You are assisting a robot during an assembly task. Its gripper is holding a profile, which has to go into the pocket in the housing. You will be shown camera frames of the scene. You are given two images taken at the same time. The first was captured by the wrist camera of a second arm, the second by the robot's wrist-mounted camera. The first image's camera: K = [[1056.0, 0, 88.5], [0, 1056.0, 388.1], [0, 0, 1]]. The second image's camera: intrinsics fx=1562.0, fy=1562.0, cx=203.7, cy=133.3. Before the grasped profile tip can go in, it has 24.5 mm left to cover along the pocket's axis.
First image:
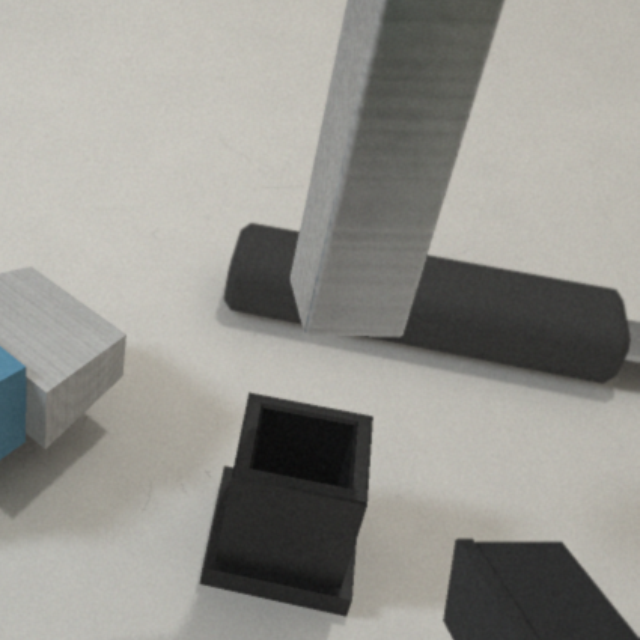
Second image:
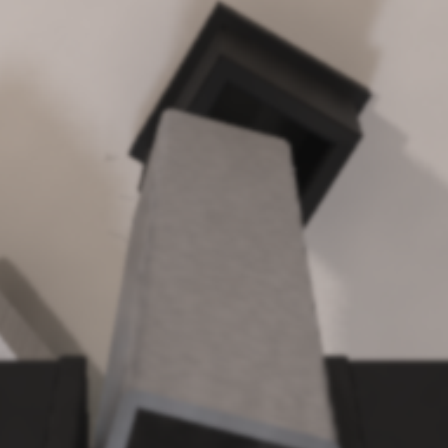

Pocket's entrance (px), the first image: (305,444)
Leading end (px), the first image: (345,304)
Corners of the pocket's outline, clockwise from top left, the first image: (264,405), (354,422), (349,486), (253,466)
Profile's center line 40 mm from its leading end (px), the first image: (407,57)
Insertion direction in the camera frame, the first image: [-0.04, 0.75, 0.66]
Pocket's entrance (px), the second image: (249,164)
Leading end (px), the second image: (210,186)
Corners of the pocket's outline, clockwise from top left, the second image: (229,85), (331,144), (270,242), (168,184)
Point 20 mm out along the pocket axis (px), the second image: (250,209)
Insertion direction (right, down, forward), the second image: [0.02, -0.24, 0.97]
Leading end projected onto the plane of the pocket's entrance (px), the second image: (214,133)
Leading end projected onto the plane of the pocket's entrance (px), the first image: (315,421)

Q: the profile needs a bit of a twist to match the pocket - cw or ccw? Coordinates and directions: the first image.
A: cw

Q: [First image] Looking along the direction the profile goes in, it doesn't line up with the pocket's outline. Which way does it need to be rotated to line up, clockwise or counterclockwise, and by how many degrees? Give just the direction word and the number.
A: clockwise 15

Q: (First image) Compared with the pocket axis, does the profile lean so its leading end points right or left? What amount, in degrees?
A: 0 degrees

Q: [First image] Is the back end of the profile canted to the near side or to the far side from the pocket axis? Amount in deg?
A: Near side, 1 degree

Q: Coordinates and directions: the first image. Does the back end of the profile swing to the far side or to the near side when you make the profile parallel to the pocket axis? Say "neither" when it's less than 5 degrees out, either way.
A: neither

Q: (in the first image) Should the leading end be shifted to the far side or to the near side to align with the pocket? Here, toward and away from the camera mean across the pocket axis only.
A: Near side

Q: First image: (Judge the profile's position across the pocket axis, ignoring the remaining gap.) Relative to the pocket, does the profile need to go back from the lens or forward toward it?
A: Forward toward the lens, 6 mm.

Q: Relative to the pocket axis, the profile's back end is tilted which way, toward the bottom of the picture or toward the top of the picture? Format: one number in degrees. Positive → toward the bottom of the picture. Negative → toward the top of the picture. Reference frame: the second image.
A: 1
